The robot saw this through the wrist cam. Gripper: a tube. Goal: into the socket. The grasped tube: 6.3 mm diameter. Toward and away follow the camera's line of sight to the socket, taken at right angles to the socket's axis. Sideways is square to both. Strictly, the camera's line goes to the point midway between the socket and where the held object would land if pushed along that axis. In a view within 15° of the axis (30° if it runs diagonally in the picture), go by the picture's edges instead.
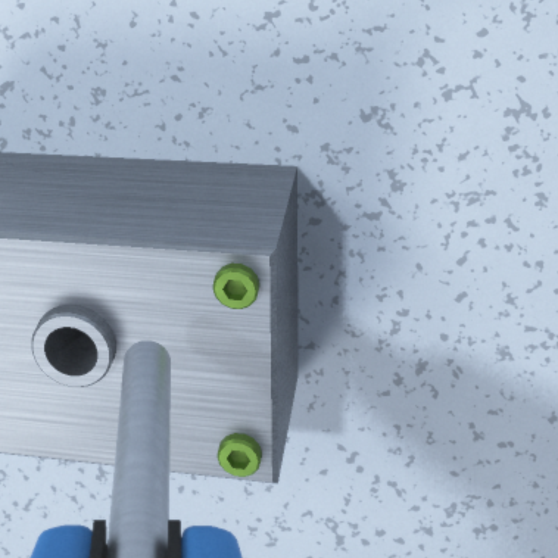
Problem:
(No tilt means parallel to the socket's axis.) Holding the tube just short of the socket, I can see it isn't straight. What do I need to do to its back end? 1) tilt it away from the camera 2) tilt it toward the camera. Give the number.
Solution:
1
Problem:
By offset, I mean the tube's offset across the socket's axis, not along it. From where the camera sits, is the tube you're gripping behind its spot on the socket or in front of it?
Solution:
In front
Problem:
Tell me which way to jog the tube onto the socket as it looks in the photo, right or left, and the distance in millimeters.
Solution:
Left, 10 millimeters
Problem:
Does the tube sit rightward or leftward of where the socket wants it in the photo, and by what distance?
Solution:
Rightward, 10 mm
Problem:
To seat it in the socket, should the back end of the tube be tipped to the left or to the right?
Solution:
left
